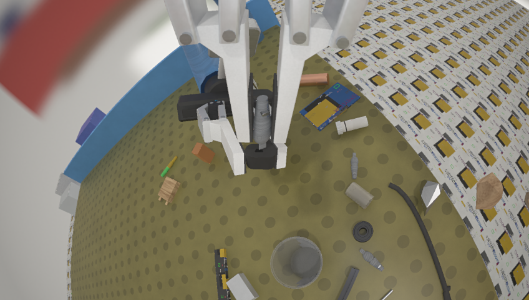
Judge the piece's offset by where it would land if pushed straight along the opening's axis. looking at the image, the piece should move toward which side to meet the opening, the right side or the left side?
the left side
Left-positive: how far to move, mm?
1.9 mm
